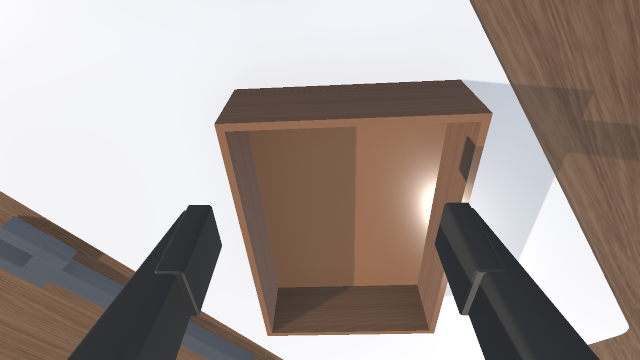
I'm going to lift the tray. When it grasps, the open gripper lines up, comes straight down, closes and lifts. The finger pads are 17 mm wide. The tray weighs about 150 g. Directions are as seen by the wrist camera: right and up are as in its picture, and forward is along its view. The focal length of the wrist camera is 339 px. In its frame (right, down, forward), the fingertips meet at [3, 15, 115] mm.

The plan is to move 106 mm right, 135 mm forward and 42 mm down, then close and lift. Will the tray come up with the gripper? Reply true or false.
true

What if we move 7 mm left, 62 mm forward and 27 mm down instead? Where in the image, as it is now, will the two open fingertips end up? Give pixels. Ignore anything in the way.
[239, 261] and [382, 260]

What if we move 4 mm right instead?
[228, 226] and [449, 224]
